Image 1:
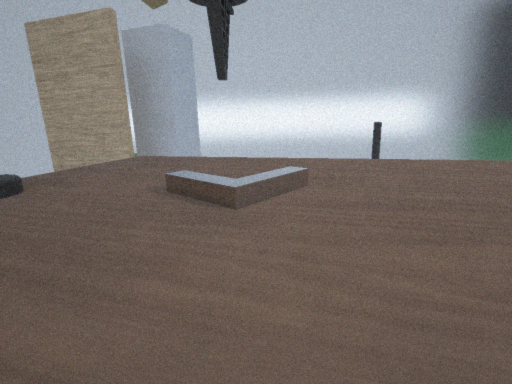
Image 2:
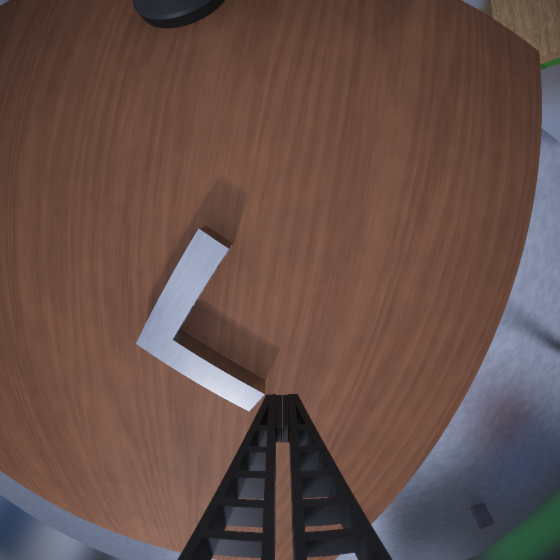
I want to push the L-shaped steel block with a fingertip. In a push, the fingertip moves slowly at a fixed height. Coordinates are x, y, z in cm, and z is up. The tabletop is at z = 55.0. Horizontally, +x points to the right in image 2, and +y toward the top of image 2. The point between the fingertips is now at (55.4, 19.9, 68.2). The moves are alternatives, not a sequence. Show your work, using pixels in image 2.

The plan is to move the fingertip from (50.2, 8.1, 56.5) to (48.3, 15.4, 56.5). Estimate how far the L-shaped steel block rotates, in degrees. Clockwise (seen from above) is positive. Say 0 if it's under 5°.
Center of mass: (195, 331)
Path: (228, 412) to (200, 350)
Looking along the push, its line passes 0.1 cm left of the center of mass.
The fingertip meets that side 49° from head-on, so it slides along it, and the force ends up right of the center of mass.
That turns it counterclockwise.
Answer: -18

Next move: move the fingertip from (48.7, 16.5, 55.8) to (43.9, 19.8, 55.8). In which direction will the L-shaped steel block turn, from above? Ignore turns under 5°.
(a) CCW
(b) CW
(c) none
Center of mass: (195, 331)
Path: (204, 336) to (150, 300)
Looking along the push, its line passes 0.1 cm left of the center of mass.
That leaves almost no lever to turn it.
Answer: c

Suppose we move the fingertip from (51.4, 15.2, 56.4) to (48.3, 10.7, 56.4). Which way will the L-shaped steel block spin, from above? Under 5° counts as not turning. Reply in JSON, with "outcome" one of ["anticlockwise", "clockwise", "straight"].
Center of mass: (195, 331)
Path: (235, 353) to (206, 391)
Looking along the push, its line passes 3.9 cm left of the center of mass.
Pushing on the left turns it clockwise.
Answer: {"outcome": "clockwise"}

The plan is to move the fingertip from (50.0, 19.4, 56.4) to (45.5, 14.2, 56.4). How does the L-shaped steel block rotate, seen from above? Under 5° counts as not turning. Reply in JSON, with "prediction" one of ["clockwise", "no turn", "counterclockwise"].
Center of mass: (195, 331)
Path: (214, 309) to (173, 359)
The line of the push goes through the center of mass.
That leaves almost no lever to turn it.
Answer: {"prediction": "no turn"}

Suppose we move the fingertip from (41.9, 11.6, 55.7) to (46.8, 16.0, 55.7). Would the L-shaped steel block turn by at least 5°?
Center of mass: (195, 331)
Path: (148, 374) to (186, 340)
Looking along the push, its line passes 0.1 cm right of the center of mass.
That leaves almost no lever to turn it.
Answer: No.
